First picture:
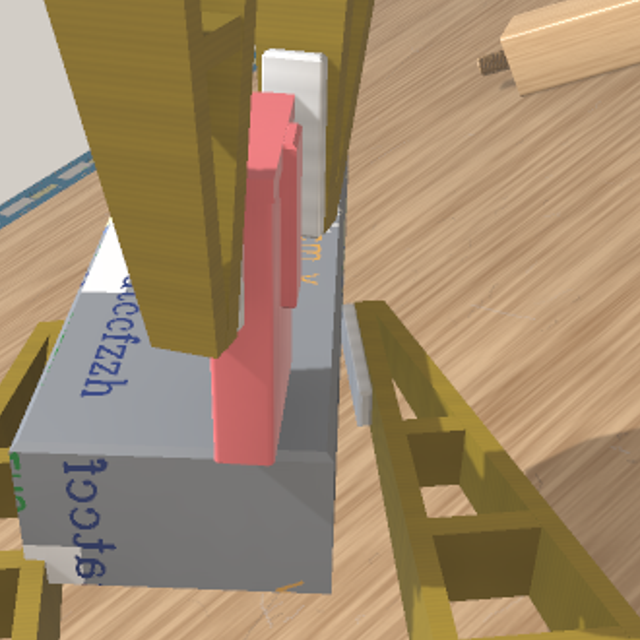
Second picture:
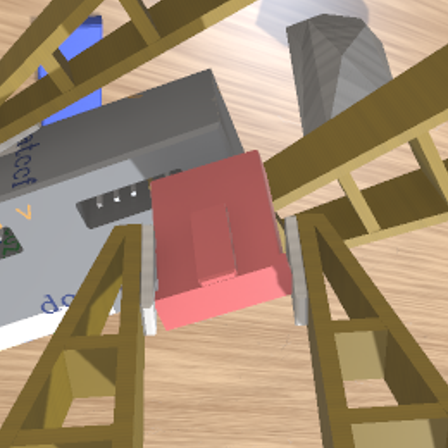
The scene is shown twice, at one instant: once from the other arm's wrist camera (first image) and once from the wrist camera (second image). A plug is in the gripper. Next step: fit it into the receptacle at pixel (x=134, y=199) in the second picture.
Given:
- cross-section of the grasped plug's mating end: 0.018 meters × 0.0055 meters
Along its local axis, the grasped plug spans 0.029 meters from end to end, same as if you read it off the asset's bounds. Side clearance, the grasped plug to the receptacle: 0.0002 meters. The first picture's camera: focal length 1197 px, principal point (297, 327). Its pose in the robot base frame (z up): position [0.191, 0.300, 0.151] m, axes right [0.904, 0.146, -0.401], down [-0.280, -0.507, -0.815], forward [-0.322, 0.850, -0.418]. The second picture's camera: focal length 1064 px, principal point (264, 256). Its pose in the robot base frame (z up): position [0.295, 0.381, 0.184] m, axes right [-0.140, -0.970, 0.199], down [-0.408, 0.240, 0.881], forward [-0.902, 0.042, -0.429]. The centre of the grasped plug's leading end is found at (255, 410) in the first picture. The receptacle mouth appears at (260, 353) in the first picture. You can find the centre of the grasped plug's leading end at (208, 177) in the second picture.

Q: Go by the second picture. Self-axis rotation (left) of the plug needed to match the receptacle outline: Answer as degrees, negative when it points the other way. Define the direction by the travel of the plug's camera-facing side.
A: 2
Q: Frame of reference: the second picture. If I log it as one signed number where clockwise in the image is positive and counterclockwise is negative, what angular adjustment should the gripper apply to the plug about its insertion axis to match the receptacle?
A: -2°
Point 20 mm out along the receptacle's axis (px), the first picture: (257, 180)
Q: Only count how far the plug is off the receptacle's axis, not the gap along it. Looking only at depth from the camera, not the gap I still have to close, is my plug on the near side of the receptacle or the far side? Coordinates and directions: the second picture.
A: It's on the near side.
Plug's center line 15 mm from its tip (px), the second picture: (216, 236)
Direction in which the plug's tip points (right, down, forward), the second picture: [-0.12, -0.64, 0.76]
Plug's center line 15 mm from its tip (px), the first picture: (252, 273)
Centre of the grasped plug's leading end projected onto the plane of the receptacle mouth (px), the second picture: (207, 171)
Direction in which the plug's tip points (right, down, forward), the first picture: [0.00, 0.86, 0.51]
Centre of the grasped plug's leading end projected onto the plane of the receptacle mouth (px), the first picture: (255, 423)
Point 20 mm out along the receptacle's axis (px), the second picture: (138, 280)
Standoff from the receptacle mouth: 1.6 mm
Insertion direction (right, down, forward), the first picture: [0.00, 0.86, 0.51]
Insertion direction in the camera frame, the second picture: [-0.12, -0.64, 0.76]
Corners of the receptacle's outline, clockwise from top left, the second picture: (73, 203), (180, 167), (193, 195), (88, 230)
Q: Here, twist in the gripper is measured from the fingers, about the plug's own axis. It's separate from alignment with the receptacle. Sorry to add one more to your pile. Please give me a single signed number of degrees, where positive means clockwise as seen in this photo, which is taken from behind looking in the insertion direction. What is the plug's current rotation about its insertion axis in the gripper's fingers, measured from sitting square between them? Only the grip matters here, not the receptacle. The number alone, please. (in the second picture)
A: -15
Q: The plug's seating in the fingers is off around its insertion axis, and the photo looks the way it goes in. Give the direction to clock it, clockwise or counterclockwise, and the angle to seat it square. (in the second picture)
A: clockwise, 15°
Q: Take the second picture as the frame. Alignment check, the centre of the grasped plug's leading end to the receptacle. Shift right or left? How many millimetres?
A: 12.2 mm left
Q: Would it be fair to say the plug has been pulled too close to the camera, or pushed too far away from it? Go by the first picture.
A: pulled
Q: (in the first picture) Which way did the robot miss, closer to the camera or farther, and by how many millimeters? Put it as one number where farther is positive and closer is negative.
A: -12.9 mm
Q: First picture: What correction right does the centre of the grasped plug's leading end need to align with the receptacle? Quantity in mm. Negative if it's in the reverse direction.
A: 0.6
